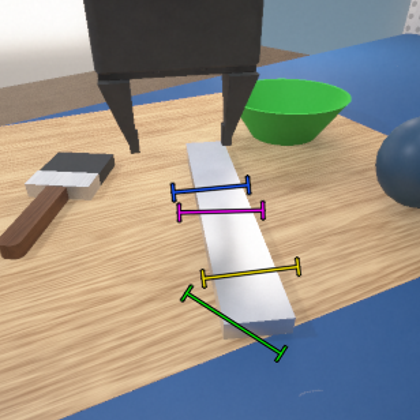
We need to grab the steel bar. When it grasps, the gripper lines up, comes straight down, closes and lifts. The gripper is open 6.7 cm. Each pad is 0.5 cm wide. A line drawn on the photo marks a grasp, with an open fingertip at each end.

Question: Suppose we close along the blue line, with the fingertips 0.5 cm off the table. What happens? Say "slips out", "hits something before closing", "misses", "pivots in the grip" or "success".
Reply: pivots in the grip
